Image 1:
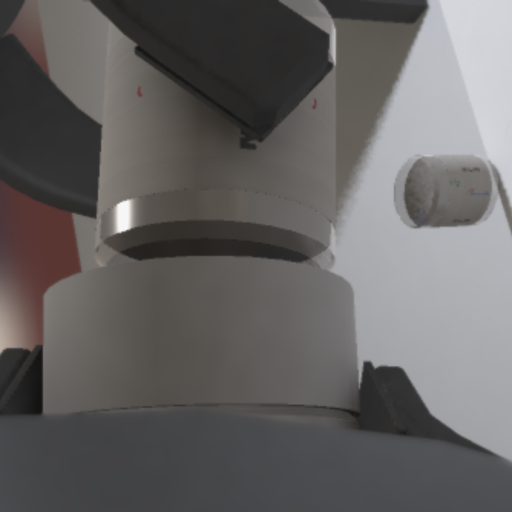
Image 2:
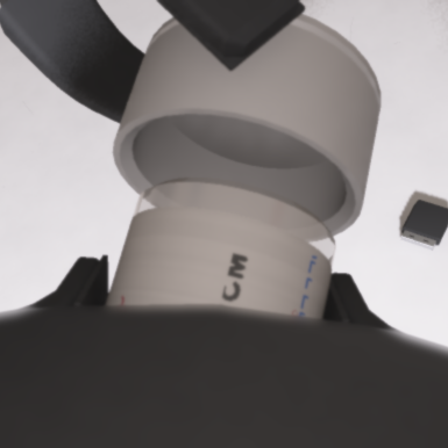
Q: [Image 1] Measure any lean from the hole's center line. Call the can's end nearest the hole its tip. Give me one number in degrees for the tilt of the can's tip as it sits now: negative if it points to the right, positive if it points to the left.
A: +3°
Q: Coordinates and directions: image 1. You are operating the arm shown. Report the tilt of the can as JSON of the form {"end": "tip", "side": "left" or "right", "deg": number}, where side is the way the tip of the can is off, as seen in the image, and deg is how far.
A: {"end": "tip", "side": "left", "deg": 3}
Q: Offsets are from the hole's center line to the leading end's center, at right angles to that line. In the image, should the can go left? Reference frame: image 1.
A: Yes
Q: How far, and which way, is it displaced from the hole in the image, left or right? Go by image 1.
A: 3 mm right
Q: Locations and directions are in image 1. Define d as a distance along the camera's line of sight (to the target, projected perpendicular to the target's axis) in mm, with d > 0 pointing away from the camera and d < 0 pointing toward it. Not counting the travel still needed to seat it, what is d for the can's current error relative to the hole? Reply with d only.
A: 2
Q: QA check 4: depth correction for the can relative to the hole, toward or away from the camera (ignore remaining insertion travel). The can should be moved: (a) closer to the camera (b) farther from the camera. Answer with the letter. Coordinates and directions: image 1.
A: a
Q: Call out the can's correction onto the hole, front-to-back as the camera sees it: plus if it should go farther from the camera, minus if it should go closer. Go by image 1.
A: -2 mm
